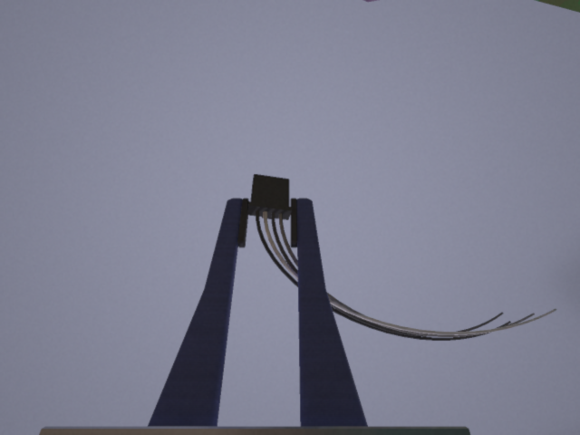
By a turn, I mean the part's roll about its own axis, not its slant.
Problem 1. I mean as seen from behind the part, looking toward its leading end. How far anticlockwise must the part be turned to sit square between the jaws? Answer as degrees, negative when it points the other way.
11
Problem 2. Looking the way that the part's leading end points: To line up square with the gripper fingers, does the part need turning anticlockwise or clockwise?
Anticlockwise
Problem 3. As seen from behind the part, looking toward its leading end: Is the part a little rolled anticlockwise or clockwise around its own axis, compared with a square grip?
Clockwise
